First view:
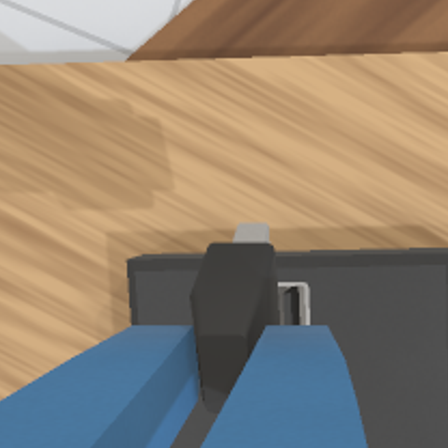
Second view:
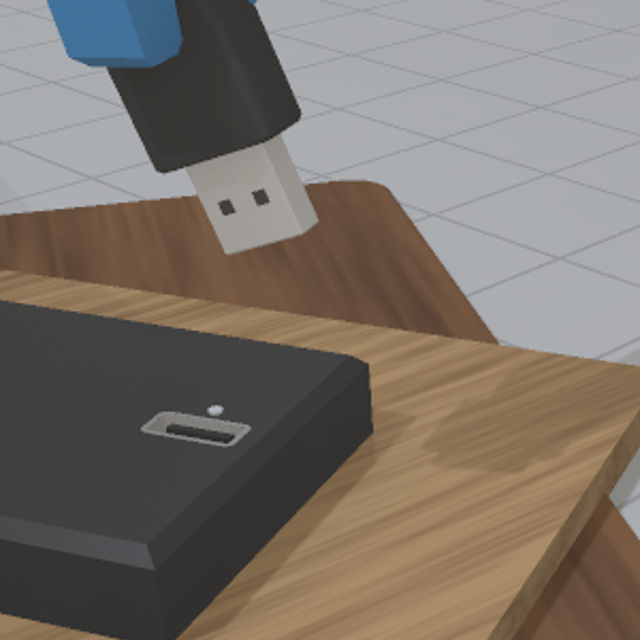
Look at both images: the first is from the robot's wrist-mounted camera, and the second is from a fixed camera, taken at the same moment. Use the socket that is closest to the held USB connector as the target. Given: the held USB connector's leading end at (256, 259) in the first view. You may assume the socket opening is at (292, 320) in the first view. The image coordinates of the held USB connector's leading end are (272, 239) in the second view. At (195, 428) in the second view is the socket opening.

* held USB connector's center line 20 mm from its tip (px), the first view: (238, 326)
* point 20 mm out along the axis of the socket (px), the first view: (275, 339)
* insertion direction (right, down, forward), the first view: [0.03, -0.18, 0.98]
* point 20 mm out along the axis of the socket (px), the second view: (178, 289)
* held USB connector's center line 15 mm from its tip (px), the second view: (219, 123)
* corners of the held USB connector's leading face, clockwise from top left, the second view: (225, 256), (243, 242), (320, 221), (302, 235)
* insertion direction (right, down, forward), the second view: [-0.01, 0.86, 0.51]
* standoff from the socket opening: 28 mm
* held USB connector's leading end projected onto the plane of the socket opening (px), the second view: (291, 441)
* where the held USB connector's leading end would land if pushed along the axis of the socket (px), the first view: (283, 244)
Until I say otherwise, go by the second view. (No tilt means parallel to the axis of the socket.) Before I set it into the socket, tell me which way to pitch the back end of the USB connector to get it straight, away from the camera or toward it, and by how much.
Toward the camera by 10°
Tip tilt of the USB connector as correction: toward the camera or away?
As correction, the tip should be tilted 10° away from the camera.
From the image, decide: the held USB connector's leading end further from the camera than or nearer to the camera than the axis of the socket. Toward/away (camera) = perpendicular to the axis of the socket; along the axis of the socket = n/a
nearer
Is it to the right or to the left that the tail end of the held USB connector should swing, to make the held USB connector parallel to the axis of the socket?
right
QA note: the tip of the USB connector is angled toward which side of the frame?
Right
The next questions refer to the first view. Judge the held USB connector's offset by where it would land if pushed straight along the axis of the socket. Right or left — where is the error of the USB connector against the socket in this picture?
Left
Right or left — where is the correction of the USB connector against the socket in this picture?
Right
